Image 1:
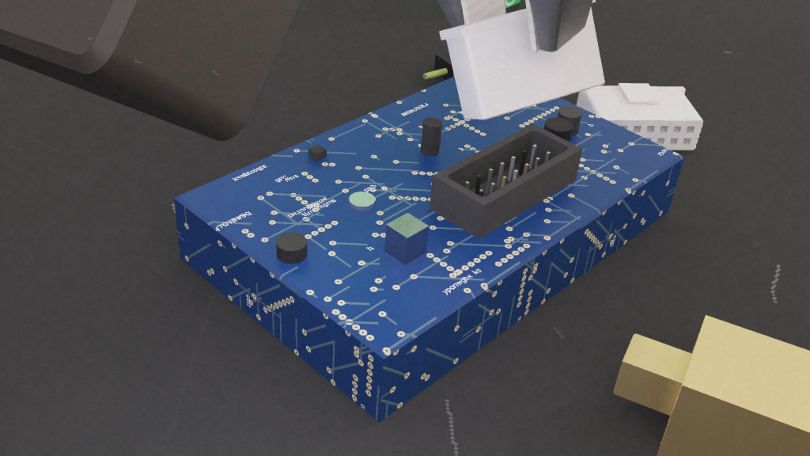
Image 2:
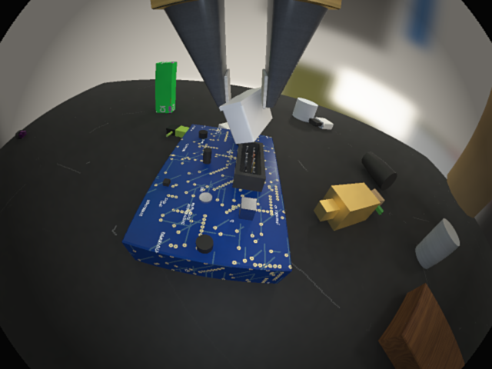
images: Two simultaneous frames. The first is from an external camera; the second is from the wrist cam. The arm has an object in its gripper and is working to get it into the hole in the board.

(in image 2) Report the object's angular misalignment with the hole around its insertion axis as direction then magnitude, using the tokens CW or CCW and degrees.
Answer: CW 22
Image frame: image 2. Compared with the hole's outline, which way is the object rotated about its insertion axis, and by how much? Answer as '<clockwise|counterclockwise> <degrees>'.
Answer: clockwise 22
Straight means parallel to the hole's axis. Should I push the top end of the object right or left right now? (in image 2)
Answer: Right
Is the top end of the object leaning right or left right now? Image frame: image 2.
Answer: Left
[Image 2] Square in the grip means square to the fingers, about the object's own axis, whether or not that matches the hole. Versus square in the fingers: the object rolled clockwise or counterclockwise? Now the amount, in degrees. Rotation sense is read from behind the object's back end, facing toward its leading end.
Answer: Clockwise, 24 deg
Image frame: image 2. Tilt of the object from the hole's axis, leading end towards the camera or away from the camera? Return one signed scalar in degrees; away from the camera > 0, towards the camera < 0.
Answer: -1
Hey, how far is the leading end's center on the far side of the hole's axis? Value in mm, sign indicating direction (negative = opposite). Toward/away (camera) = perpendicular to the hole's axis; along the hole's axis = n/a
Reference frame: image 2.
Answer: 6.0
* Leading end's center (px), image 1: (534, 101)
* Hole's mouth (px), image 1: (510, 161)
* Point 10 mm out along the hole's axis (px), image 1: (516, 124)
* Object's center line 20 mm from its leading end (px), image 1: (517, 14)
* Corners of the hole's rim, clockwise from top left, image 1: (445, 176), (534, 129), (570, 148), (483, 197)
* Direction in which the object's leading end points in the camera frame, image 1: [0.23, 0.94, 0.23]
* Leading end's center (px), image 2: (255, 129)
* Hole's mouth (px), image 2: (251, 155)
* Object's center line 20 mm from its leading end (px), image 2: (244, 95)
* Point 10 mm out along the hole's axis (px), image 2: (254, 140)
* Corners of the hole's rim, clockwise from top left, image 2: (242, 140), (259, 143), (261, 175), (239, 171)
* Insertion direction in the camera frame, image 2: [-0.18, 0.73, 0.66]
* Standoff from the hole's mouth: 13.8 mm
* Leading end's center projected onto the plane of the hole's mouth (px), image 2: (251, 150)
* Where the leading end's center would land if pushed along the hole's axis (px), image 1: (525, 152)
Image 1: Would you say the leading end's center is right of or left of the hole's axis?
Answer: Right
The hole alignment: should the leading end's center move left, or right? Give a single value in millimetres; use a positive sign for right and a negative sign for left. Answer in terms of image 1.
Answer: -3.3
